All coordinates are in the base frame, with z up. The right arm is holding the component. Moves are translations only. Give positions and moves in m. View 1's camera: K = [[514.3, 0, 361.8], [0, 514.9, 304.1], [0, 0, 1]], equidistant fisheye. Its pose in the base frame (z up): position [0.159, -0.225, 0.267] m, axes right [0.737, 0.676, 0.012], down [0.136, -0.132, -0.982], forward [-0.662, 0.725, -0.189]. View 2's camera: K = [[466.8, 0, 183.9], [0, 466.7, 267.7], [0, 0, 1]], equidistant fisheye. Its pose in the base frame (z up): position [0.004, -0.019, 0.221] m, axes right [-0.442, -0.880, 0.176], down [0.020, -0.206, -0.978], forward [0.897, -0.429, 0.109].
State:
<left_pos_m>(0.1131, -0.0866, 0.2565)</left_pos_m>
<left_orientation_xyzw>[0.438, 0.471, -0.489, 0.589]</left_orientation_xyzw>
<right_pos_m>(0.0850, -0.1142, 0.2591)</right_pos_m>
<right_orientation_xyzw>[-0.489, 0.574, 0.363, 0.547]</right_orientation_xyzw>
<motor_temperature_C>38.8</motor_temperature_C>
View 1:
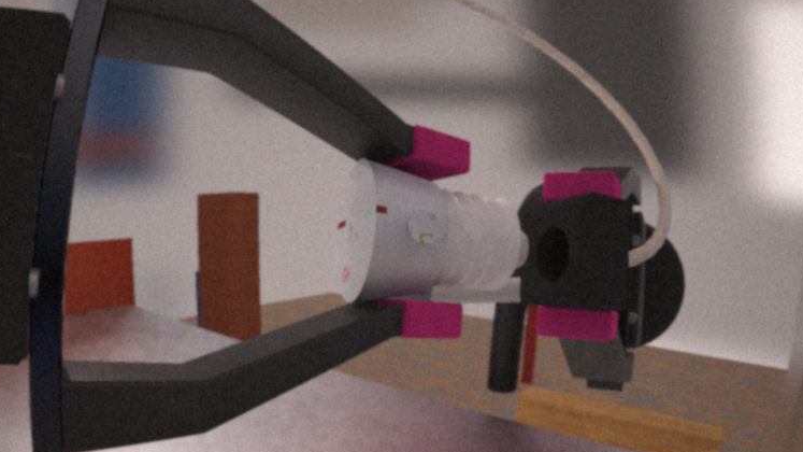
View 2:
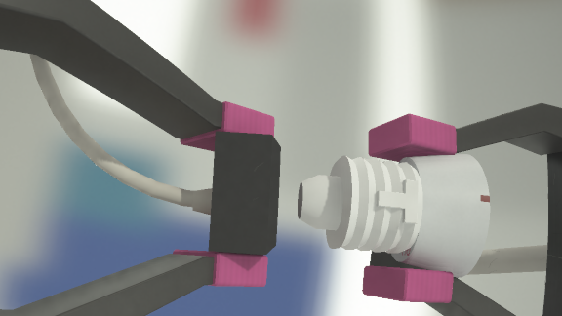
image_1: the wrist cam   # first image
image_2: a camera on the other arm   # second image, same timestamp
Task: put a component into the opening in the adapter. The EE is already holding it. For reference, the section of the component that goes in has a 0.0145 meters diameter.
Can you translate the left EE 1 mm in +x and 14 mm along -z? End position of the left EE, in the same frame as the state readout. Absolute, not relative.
(0.1141, -0.0866, 0.2425)
